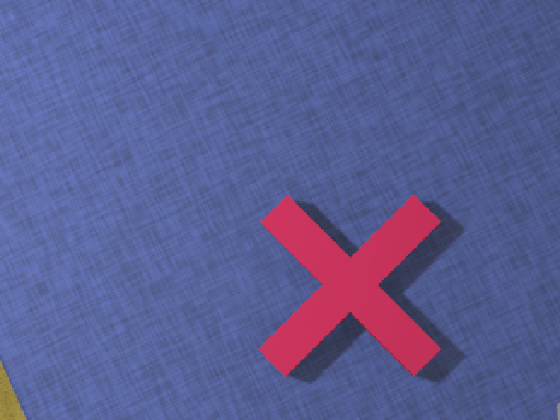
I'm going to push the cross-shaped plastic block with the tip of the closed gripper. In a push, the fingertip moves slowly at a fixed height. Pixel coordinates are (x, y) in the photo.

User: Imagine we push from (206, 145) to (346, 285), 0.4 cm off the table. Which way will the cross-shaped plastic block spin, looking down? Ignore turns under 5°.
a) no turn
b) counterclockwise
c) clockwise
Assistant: a
